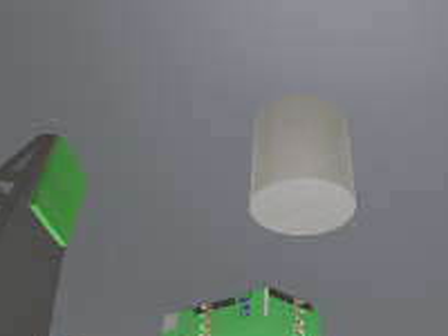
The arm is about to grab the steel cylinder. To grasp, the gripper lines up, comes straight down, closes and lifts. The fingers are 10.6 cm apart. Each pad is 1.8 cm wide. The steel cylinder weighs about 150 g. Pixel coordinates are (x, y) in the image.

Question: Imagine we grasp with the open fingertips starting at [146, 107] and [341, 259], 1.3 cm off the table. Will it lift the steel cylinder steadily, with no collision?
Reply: No.
